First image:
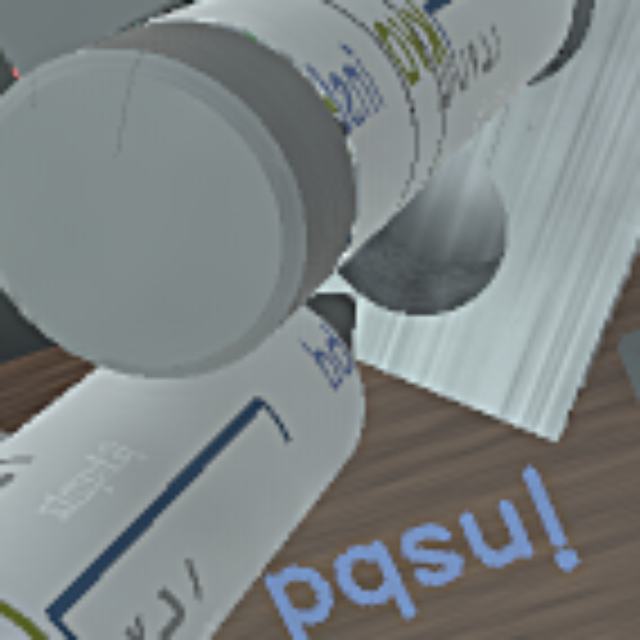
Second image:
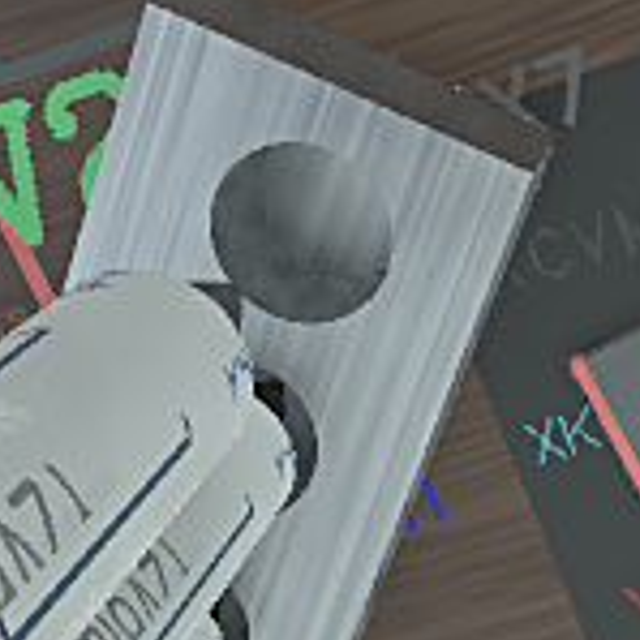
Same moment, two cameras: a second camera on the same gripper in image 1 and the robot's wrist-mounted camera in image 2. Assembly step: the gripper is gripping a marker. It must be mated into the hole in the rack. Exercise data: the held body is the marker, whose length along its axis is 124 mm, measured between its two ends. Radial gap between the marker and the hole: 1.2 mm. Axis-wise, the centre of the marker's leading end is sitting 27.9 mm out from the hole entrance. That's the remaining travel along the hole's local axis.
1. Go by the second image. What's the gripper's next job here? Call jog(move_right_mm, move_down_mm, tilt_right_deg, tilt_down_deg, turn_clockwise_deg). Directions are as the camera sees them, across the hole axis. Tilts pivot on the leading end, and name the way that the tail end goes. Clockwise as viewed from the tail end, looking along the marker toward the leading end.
jog(0.0, 0.8, -1, 0, 0)
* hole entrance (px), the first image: (412, 223)
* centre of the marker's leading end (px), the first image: (346, 301)
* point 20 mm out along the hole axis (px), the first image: (365, 271)
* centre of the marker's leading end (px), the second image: (232, 290)
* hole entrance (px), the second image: (301, 234)
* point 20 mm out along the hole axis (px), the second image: (254, 279)
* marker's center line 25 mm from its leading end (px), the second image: (155, 364)
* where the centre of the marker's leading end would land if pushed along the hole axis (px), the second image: (300, 227)
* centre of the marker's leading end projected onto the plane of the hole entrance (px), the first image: (413, 231)

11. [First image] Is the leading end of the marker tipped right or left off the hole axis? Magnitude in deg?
1° right
